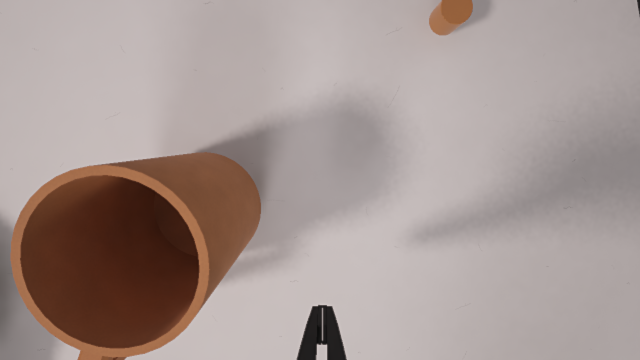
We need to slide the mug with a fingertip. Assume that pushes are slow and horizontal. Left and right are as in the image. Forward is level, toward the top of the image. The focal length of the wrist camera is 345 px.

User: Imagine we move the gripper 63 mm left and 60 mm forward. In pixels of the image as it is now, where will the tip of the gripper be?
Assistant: (185, 188)

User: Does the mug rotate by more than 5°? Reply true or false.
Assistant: true

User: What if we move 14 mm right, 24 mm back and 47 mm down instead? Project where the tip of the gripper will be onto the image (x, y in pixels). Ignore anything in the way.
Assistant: (345, 311)

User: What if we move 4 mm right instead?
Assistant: (331, 313)
